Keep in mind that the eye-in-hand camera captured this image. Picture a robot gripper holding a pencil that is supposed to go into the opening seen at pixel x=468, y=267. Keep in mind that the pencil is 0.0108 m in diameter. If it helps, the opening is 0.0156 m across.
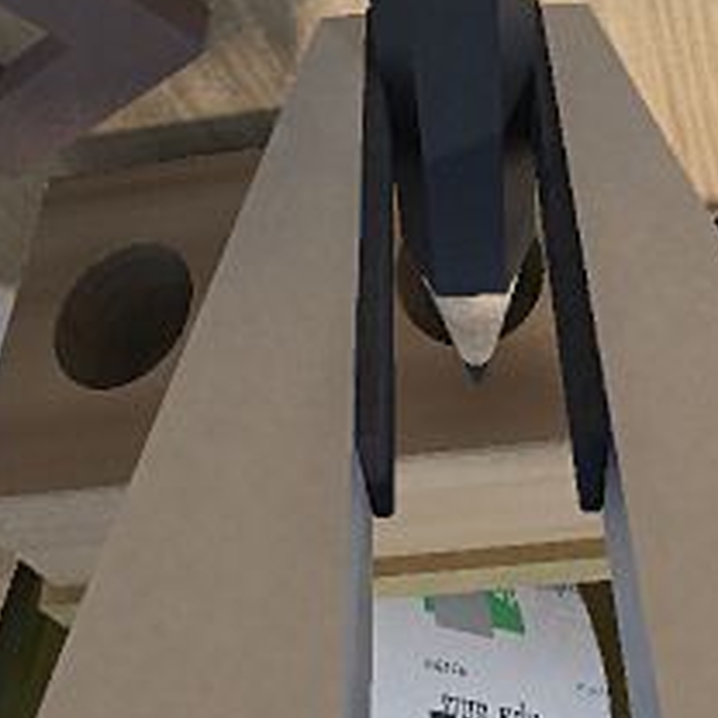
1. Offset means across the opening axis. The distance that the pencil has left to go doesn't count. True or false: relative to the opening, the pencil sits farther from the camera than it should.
False
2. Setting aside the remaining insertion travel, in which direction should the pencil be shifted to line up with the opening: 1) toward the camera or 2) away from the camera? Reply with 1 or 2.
2
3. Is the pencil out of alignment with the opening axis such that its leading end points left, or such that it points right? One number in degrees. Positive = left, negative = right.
+8
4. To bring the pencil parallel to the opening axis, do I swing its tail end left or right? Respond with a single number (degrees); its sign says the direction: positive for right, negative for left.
-8
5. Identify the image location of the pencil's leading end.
(477, 376)
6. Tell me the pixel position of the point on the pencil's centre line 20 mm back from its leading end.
(469, 262)
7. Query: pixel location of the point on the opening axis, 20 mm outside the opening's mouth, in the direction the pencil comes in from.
(430, 157)
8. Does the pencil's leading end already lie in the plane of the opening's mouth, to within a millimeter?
Yes
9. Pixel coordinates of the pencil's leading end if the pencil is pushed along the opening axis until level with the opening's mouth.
(478, 378)
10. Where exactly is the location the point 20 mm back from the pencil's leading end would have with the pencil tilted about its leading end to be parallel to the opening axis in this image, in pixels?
(437, 271)
